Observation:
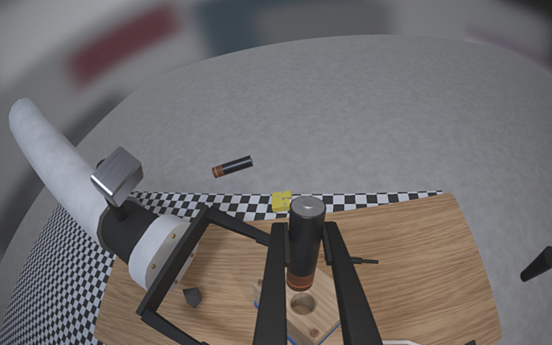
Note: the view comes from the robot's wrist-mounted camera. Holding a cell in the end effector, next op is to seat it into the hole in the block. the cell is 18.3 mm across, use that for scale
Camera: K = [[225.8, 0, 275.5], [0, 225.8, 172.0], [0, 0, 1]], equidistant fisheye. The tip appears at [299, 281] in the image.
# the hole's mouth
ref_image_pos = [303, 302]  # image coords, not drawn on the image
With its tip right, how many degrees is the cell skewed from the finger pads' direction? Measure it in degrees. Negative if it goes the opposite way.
0
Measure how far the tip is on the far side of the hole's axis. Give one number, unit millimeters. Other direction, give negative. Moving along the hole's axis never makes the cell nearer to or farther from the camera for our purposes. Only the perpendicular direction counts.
2.7
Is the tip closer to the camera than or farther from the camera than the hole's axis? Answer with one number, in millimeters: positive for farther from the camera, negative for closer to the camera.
2.7
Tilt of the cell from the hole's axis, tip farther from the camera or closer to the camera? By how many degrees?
4° closer
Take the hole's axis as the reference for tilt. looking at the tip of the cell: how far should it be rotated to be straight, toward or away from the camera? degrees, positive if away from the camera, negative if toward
+4°
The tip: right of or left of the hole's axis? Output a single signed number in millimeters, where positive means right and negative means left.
-5.6
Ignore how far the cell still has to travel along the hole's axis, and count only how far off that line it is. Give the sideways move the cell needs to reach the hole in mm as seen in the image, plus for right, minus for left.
+5.6 mm
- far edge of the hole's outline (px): [305, 291]
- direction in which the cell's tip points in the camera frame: [0.00, 0.88, 0.48]
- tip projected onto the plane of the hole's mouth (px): [296, 298]
